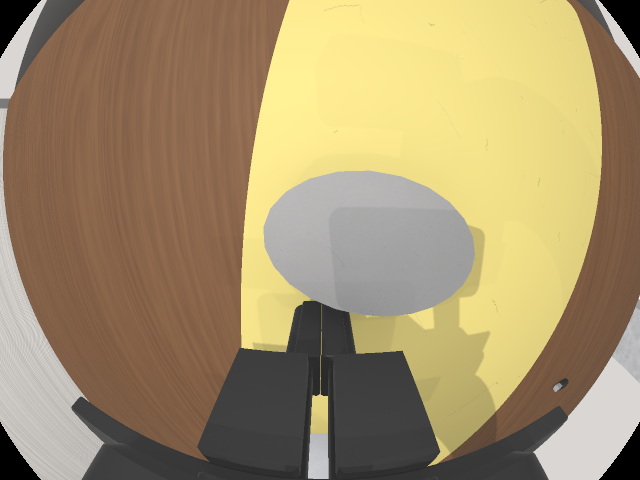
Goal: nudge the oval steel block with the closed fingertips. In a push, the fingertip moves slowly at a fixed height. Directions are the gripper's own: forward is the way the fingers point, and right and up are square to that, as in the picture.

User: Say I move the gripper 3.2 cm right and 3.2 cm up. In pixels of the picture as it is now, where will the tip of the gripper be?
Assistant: (406, 251)

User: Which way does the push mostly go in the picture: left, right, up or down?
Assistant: right

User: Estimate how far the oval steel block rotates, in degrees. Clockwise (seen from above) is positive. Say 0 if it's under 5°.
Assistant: -38
